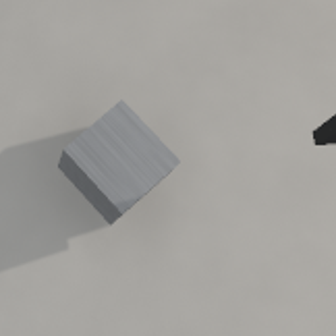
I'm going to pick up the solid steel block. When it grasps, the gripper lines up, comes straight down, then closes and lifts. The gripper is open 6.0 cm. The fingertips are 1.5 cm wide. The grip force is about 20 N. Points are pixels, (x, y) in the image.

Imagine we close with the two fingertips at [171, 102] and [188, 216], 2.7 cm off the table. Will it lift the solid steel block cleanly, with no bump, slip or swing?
No.
